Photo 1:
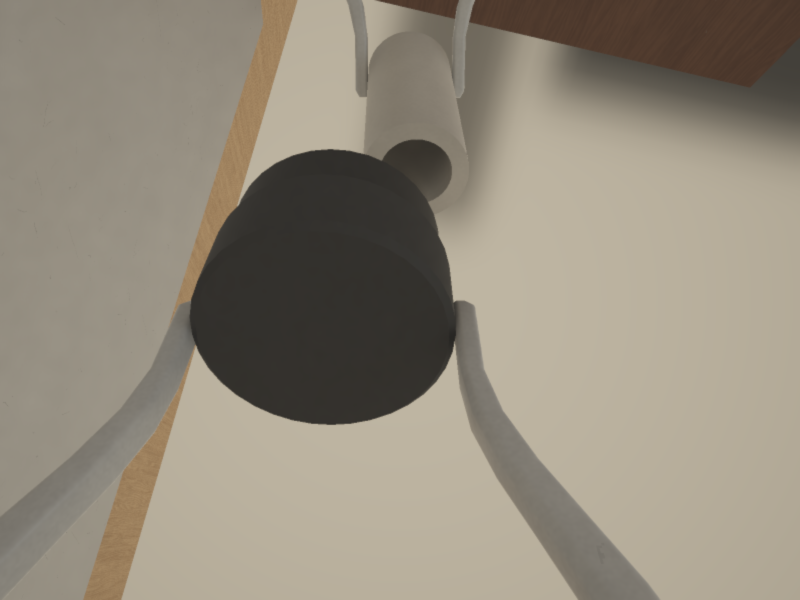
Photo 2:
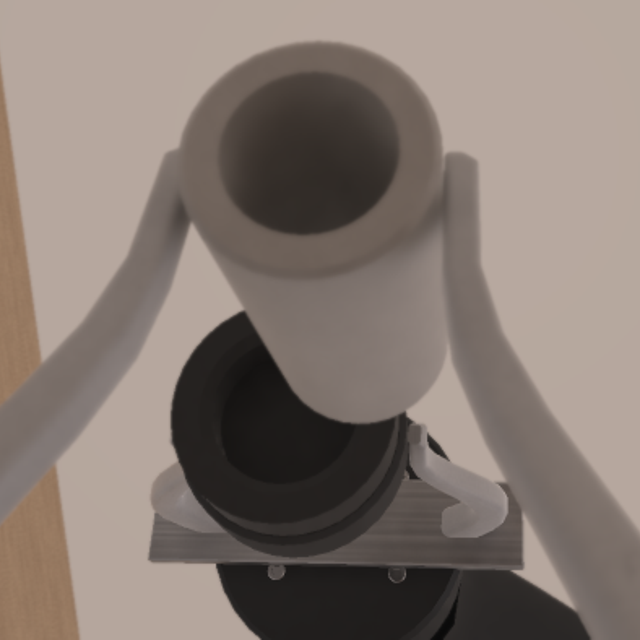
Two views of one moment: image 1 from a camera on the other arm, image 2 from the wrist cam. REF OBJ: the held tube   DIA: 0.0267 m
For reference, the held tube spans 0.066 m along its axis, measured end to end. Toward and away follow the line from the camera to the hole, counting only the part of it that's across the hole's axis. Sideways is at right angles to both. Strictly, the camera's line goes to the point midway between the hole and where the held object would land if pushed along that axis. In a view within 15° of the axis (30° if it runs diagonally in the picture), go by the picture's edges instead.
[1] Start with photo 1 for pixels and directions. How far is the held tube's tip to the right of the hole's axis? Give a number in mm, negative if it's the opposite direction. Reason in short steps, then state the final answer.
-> Tip at (415, 172), hole at (337, 244)
Gap along the axis ≈ 35.3 mm
Pushed straight in, it lands at (419, 249)
Its miss has a component of 82.2 px to the right
Scale that way ≈ 4.87 px/mm
Offset = 82.2 / 4.87 = 16.9 mm
Answer: +16.9
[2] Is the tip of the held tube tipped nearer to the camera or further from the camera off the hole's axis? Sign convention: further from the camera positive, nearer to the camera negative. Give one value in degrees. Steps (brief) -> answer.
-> Tip at (415, 172)
50 mm back along its center line: (410, 92)
If it were straight, that would be at (412, 100)
The difference has a component of 8.6 px nearer to the camera
At about 3.19 px/mm, that's 8.6 / 3.19 = 2.7 mm
Its rear end leans asin(2.7 / 50) = 3° that way, so its tip points further from the camera
Answer: +3
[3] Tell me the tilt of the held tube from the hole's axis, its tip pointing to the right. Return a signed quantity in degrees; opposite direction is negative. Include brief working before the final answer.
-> Tip at (415, 172)
50 mm back along its center line: (410, 92)
If it were straight, that would be at (412, 100)
The difference has a component of 2.8 px to the left
At about 3.23 px/mm, that's 2.8 / 3.23 = 0.9 mm
Its rear end leans asin(0.9 / 50) = 1° that way, so its tip points to the right
Answer: +1
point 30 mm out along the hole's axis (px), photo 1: (346, 178)
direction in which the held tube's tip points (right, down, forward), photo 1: [0.01, 0.65, -0.76]
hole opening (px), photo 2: (283, 406)
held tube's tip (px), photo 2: (362, 337)
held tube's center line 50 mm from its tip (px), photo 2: (326, 212)
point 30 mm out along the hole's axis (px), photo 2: (259, 353)
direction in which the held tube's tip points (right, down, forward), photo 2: [0.02, 0.44, 0.90]
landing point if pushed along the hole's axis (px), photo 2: (375, 400)
